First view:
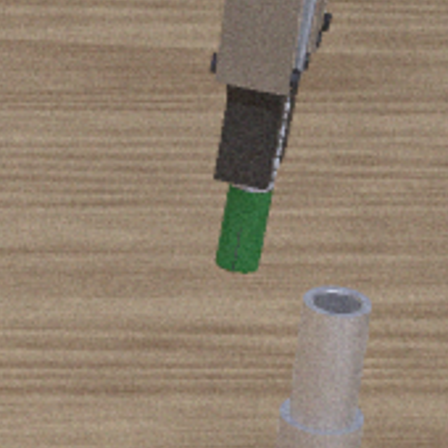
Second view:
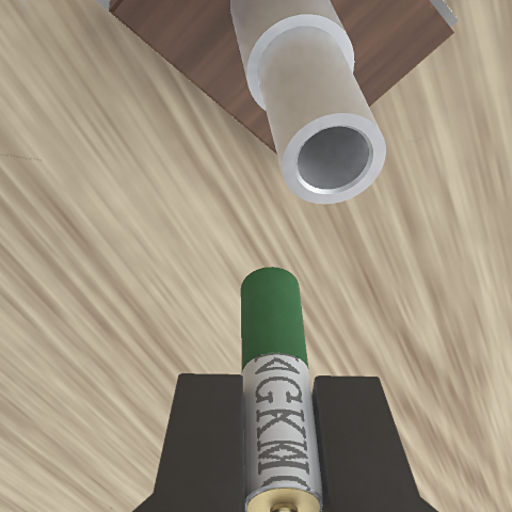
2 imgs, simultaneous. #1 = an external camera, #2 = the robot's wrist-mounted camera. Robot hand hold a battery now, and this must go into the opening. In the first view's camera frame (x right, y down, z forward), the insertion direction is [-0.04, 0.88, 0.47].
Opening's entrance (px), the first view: (337, 301)
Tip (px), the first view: (236, 266)
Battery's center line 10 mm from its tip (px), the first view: (243, 227)
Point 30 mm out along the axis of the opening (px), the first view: (353, 185)
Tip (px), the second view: (269, 288)
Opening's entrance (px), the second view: (333, 161)
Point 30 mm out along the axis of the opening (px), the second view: (383, 298)
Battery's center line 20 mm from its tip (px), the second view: (275, 371)
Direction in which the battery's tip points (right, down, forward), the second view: [0.01, -0.69, 0.73]
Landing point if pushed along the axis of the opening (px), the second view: (269, 285)
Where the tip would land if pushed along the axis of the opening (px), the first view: (236, 268)
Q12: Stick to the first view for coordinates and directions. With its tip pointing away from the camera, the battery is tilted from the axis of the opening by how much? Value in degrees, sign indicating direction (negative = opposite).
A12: -5
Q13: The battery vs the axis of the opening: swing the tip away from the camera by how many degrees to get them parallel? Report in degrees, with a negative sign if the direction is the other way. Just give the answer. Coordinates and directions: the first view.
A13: 5
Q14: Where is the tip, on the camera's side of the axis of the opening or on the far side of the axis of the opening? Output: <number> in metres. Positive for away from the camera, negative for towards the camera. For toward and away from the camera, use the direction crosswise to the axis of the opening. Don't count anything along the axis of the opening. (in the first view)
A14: 0.0110
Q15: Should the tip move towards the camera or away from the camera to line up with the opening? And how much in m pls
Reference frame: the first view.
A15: 0.0110 m towards
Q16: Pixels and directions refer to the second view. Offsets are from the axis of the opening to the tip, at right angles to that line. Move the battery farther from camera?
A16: No
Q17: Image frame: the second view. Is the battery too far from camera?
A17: Yes
